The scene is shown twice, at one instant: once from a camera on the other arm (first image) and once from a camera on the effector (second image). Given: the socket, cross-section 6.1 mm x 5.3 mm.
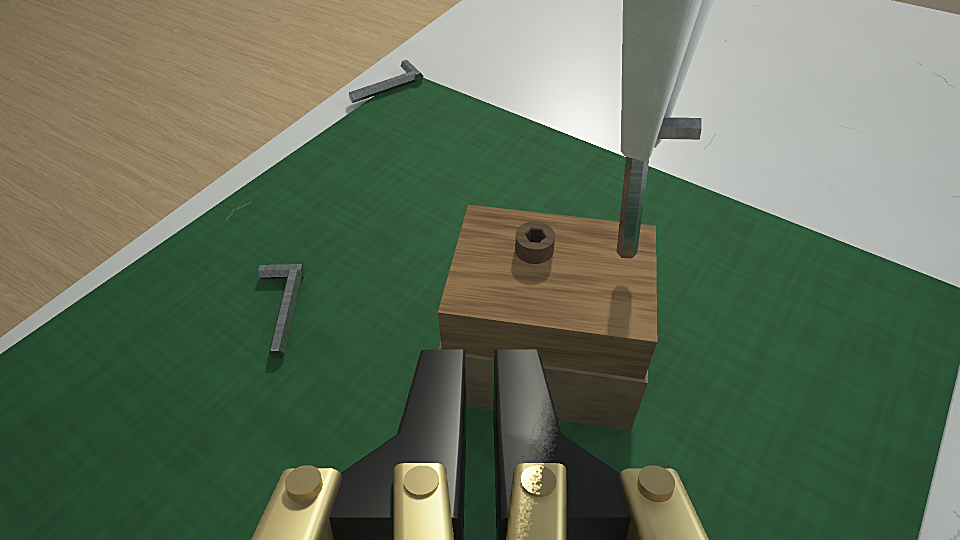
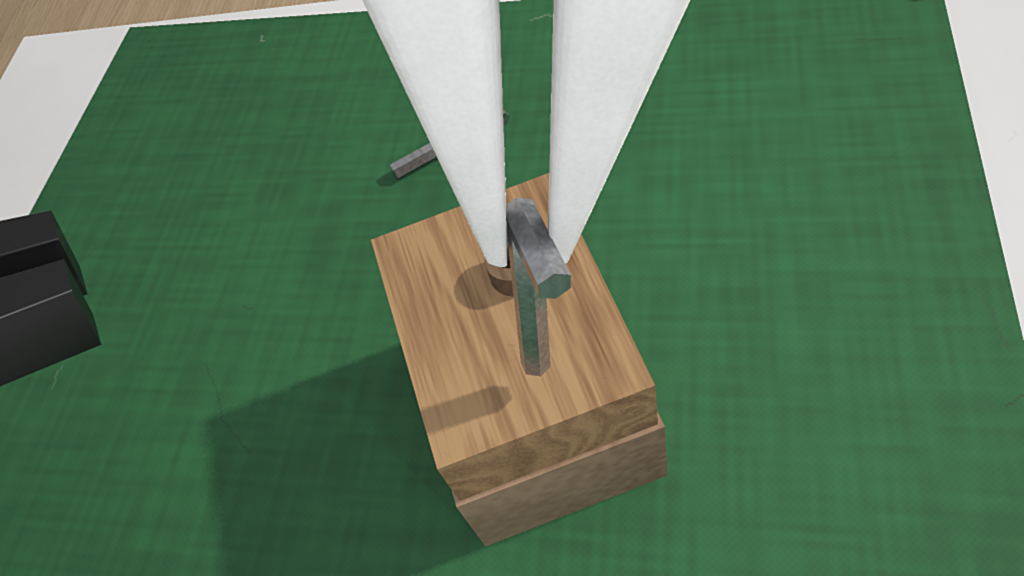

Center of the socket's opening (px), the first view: (535, 235)
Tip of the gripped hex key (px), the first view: (626, 253)
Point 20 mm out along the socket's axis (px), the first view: (539, 183)
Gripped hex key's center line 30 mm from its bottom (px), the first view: (637, 161)
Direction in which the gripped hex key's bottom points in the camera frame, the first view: [0.06, 0.77, 0.64]
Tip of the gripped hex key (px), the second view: (535, 365)
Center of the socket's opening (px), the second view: (511, 257)
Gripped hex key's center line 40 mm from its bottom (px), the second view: (523, 220)
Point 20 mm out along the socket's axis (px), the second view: (492, 197)
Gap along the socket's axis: 0.5 mm
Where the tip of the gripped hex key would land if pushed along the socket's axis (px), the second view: (536, 366)
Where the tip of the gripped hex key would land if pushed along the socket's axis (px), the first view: (626, 254)
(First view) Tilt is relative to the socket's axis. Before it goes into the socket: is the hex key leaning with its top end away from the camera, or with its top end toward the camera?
away
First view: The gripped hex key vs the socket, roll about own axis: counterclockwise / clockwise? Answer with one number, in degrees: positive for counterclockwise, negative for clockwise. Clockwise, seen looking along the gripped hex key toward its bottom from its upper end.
1
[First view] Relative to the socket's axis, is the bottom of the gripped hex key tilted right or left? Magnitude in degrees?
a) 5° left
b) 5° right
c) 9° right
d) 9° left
b
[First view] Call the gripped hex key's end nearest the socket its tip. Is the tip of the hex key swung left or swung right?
It's swung right.
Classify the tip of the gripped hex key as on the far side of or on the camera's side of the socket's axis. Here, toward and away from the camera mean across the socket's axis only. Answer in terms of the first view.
Camera's side
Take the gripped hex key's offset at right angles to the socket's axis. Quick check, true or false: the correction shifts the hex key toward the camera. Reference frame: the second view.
False
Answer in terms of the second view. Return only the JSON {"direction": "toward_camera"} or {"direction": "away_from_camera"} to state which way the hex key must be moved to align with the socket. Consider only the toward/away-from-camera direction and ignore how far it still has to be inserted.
{"direction": "away_from_camera"}
